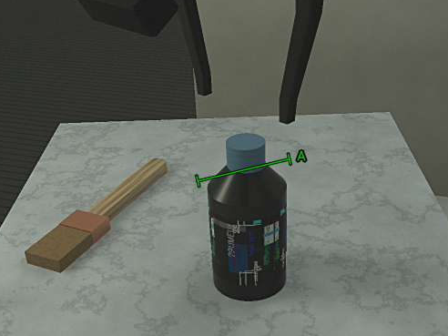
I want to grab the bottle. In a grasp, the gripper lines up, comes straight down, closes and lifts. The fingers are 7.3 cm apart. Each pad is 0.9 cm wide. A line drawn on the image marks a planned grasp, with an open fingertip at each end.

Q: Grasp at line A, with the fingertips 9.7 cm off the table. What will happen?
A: It's held firmly, and lifts cleanly.
